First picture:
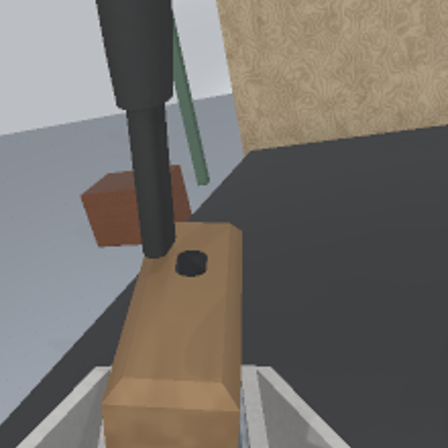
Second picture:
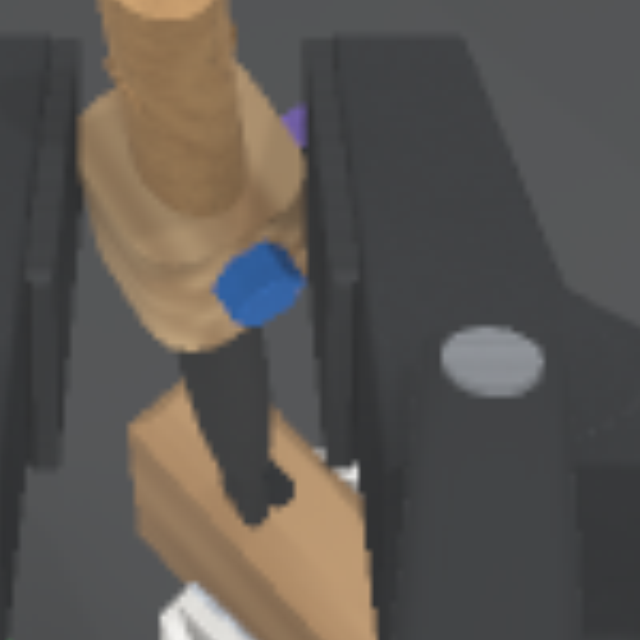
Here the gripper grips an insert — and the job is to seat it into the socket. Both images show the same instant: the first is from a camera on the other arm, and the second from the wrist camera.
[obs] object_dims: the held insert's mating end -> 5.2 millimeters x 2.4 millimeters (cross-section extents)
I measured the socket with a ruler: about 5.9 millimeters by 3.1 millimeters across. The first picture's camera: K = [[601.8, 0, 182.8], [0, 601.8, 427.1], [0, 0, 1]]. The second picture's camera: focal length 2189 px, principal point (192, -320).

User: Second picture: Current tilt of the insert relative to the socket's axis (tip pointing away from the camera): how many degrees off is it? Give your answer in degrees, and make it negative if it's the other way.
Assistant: 2.9

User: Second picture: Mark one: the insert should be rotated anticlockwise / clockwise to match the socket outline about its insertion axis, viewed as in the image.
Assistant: anticlockwise

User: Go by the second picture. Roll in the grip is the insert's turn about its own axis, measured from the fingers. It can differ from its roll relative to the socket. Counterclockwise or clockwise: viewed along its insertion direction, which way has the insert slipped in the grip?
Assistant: It has slipped counterclockwise in the grip.

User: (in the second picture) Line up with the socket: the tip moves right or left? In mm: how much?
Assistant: right, 1.7 mm

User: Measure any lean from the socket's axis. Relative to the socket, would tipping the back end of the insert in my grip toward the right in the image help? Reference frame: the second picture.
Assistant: Yes

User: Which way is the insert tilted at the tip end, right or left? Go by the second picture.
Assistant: Right

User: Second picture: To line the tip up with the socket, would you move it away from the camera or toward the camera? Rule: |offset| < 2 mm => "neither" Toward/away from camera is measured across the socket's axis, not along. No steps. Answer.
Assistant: away

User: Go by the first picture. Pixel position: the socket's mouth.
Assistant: (191, 263)

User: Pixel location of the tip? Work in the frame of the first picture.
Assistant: (159, 247)

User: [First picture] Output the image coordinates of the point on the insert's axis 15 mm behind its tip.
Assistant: (142, 70)

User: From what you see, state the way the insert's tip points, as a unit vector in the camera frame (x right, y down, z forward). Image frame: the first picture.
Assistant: [0.07, 0.76, 0.65]

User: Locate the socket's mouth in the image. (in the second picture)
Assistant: (265, 477)

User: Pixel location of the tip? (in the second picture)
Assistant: (245, 498)

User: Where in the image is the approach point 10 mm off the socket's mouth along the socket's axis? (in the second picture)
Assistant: (266, 426)

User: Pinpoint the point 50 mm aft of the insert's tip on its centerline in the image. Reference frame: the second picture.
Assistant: (199, 226)

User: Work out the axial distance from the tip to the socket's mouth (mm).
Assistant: 1.9 mm

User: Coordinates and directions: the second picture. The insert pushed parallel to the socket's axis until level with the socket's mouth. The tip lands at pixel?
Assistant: (245, 508)

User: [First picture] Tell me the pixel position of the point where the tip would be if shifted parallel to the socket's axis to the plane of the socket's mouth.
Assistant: (160, 265)
